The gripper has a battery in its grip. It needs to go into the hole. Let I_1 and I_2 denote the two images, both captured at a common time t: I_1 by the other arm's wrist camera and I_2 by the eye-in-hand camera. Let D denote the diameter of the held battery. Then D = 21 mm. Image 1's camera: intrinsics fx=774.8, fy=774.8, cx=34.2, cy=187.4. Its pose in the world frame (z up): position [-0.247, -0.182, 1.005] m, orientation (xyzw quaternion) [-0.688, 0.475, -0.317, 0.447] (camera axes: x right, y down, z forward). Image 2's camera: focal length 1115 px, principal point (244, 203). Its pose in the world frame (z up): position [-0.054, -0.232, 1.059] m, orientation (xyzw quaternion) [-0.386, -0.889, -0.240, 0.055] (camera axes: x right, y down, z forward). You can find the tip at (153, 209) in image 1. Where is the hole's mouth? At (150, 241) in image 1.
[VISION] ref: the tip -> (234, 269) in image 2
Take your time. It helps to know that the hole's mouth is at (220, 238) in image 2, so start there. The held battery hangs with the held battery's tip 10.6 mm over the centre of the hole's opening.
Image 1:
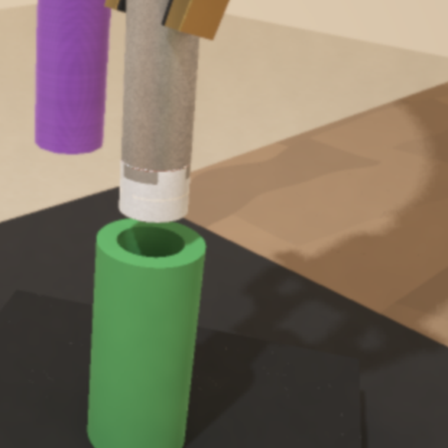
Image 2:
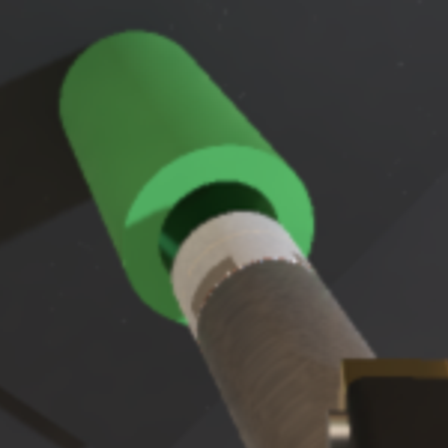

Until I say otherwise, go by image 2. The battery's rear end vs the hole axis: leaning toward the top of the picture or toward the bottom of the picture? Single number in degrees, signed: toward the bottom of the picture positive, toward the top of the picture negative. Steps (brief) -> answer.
Tip at (234, 269)
30 mm back along its center line: (293, 370)
If it were straight, that would be at (293, 362)
The difference has a component of 7.5 px toward the bottom of the picture
At about 6.14 px/mm, that's 7.5 / 6.14 = 1.2 mm
Its rear end leans asin(1.2 / 30) = 2° that way, so its tip points toward the top of the picture
=> 2
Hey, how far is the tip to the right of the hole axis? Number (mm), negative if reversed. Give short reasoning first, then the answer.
Tip at (234, 269), hole at (220, 238)
Gap along the axis ≈ 10.6 mm
Pushed straight in, it lands at (217, 242)
Its miss has a component of 2.9 px to the left
Scale that way ≈ 5.67 px/mm
Offset = 2.9 / 5.67 = 0.5 mm
=> -0.5
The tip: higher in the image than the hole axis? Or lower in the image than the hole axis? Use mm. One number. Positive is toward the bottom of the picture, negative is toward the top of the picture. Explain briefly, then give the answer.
Tip at (234, 269), hole at (220, 238)
Gap along the axis ≈ 10.6 mm
Pushed straight in, it lands at (217, 242)
Its miss has a component of 3.4 px toward the bottom of the picture
Scale that way ≈ 5.26 px/mm
Offset = 3.4 / 5.26 = 0.6 mm
=> 0.6
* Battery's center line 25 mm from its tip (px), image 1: (157, 132)
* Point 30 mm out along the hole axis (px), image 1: (157, 152)
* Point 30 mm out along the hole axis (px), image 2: (273, 321)
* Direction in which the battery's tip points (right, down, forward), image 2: [-0.28, -0.42, 0.86]
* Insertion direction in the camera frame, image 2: [-0.28, -0.38, 0.88]
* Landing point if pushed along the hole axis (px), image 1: (150, 240)
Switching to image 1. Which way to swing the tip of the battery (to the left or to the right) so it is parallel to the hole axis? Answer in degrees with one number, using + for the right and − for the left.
-1
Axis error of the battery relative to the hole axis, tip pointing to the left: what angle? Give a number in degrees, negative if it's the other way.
-1
